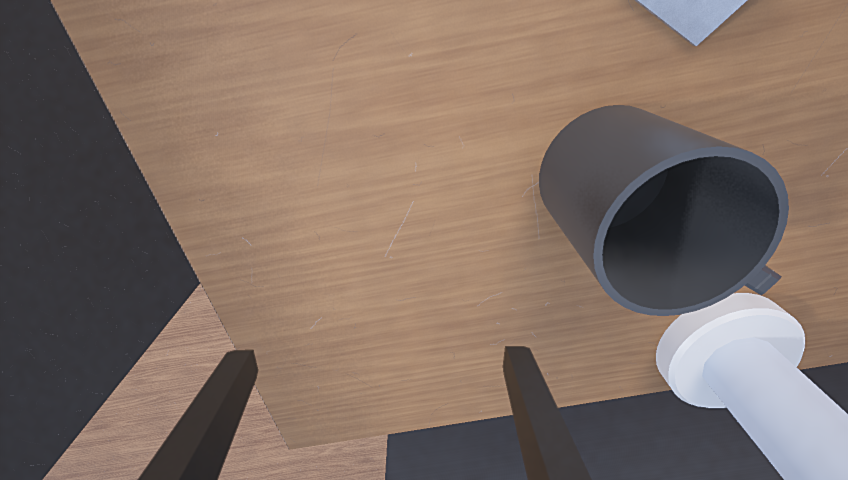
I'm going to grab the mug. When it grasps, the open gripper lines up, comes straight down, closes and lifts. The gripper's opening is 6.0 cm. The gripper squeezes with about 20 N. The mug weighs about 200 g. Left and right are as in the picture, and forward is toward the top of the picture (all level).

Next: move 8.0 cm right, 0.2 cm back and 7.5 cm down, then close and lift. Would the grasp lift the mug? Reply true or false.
true
